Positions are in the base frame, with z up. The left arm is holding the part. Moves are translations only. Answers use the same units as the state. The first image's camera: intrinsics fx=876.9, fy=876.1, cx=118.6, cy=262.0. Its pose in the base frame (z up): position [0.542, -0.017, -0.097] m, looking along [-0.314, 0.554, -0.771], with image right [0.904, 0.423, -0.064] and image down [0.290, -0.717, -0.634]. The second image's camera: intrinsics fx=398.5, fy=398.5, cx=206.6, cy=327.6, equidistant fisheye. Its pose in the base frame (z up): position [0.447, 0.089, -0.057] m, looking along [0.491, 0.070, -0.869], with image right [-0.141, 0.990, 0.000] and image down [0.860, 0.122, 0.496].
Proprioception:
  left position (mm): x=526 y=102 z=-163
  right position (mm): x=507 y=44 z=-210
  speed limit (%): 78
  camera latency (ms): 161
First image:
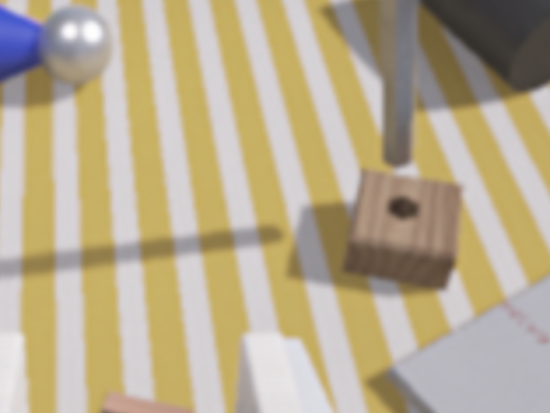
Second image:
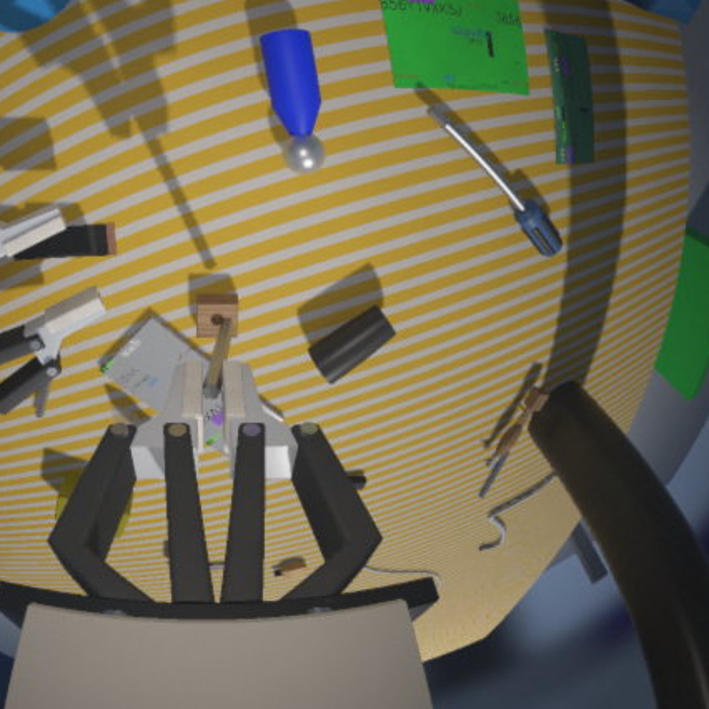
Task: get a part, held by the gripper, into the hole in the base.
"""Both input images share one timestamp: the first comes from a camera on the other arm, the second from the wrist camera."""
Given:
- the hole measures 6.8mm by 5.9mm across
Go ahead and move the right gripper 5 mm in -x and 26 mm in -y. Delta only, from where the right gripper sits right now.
x=-5 y=-26 z=0
